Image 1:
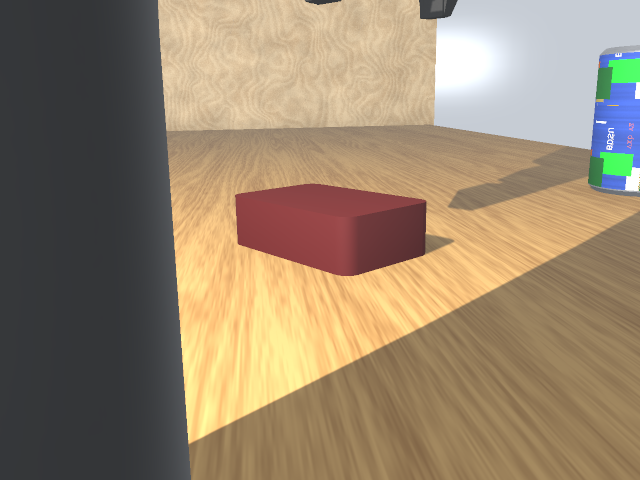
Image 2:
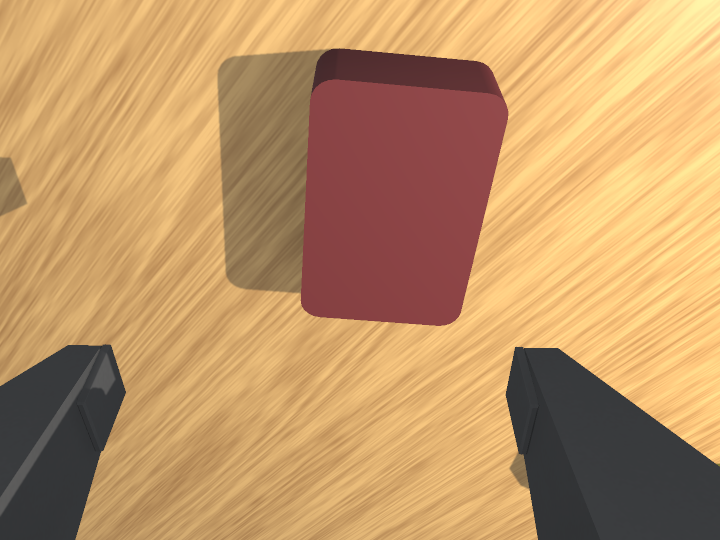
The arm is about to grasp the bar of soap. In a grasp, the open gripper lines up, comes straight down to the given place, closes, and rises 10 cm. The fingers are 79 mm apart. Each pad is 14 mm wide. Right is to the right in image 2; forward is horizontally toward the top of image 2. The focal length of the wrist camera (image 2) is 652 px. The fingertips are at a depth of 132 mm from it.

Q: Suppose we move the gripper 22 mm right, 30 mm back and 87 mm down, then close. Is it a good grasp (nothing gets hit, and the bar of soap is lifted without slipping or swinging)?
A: No

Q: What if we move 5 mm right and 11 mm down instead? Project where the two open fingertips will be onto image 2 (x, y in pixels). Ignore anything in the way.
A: [155, 332] and [522, 335]

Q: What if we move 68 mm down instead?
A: [191, 195] and [467, 196]

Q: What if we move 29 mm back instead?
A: [147, 457] and [492, 460]

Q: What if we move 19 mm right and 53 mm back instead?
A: [242, 516] and [556, 519]

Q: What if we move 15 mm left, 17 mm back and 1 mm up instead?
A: [63, 428] and [428, 431]

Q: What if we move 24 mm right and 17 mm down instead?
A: [251, 314] and [607, 316]
